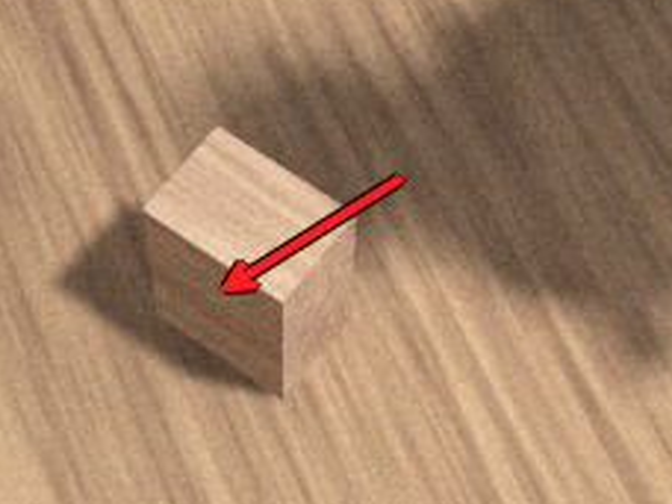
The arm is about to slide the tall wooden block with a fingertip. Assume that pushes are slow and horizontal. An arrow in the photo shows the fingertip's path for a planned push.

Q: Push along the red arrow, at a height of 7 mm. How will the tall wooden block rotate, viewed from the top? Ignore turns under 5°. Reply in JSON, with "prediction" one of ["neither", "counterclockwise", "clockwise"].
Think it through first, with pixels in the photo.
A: The push goes from (398, 179) to (227, 287).
In the photo, it goes mostly left.
The center of mass is at (251, 266). Projected to the push's height, it's at (252, 305).
The push's line passes above the center of mass.
Pushing left, above the center of mass, turns it counterclockwise.
Answer: {"prediction": "counterclockwise"}
